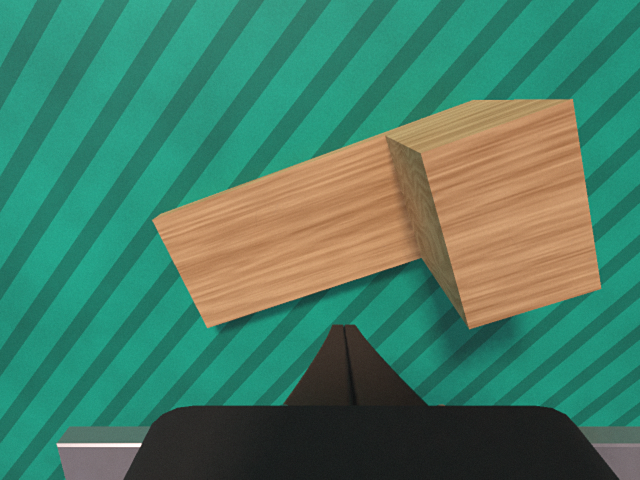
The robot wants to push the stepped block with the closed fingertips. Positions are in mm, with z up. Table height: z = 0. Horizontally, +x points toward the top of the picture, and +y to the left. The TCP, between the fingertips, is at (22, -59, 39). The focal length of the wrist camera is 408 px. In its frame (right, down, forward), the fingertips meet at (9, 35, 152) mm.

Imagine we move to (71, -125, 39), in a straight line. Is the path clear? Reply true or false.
false

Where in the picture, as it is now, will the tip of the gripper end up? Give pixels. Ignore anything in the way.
(545, 203)

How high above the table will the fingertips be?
39 mm

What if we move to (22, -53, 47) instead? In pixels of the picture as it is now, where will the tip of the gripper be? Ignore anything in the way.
(329, 347)
